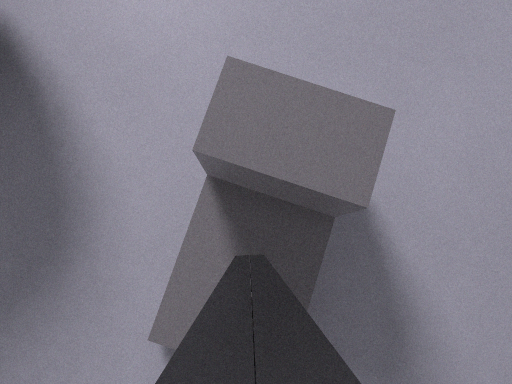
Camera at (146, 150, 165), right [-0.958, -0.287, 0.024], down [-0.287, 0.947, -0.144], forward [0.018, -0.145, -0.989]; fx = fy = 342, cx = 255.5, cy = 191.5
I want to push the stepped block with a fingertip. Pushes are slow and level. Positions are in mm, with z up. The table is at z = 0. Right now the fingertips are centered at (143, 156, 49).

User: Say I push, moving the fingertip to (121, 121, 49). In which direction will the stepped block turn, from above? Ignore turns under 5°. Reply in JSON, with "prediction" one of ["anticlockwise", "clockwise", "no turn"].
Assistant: {"prediction": "anticlockwise"}

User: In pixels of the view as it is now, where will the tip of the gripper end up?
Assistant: (342, 181)

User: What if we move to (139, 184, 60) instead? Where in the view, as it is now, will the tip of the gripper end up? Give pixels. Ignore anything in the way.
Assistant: (237, 362)

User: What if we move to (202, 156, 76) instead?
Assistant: (32, 202)

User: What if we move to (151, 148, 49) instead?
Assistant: (234, 232)

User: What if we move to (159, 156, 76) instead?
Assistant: (192, 251)
